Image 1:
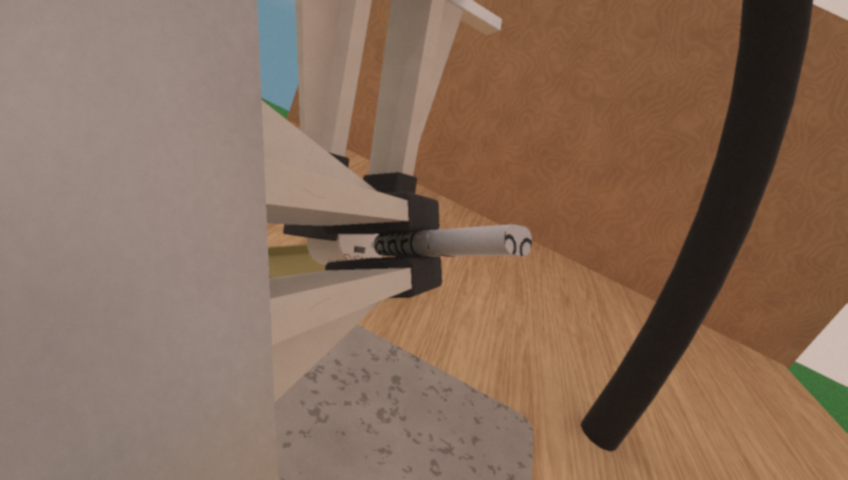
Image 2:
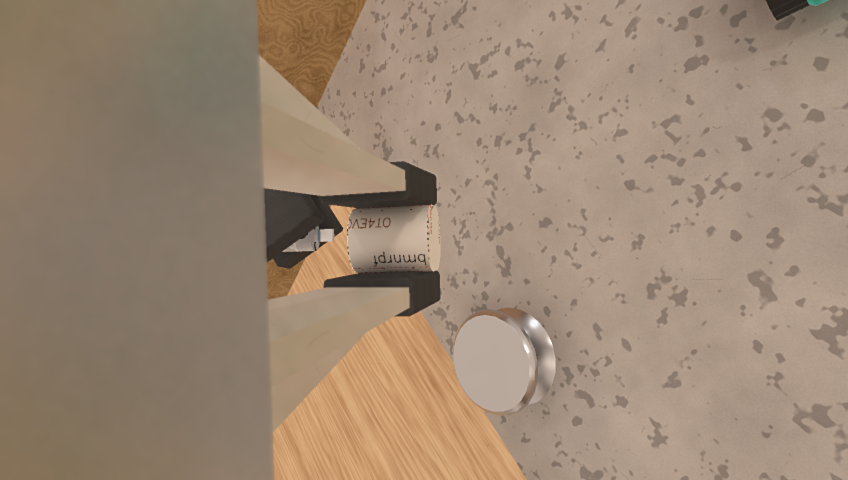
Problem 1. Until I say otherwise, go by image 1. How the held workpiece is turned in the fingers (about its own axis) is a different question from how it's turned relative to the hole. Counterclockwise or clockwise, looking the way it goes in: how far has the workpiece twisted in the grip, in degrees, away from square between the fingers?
clockwise, 9 degrees

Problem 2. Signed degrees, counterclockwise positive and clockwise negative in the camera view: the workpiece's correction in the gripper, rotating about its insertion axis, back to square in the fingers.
9°

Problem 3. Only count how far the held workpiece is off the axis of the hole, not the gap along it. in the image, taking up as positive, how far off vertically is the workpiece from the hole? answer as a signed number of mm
+1.2 mm

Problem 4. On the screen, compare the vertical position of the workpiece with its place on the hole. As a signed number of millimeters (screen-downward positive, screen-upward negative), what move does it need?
+1.2 mm

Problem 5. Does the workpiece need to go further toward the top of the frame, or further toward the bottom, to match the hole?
Further toward the bottom
